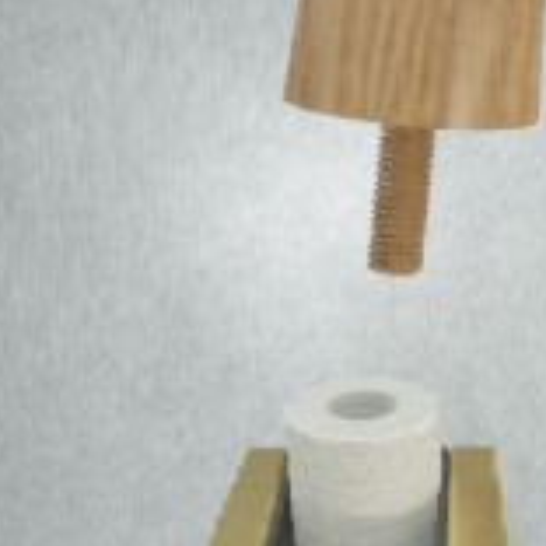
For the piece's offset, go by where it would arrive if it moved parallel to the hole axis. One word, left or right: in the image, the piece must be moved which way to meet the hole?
left
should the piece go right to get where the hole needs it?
no
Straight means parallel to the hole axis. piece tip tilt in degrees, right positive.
-6
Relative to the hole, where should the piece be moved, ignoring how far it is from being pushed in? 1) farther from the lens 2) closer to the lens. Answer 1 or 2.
2
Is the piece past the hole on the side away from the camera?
Yes
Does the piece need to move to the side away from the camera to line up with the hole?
No
